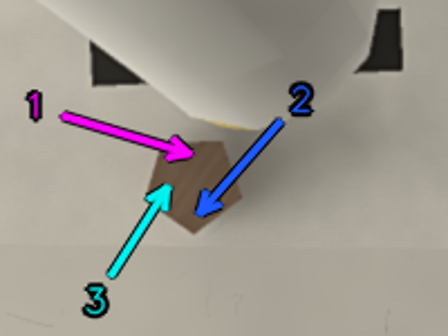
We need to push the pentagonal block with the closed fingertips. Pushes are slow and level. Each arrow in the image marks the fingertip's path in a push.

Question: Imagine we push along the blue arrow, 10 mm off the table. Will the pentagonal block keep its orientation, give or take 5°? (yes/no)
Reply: no
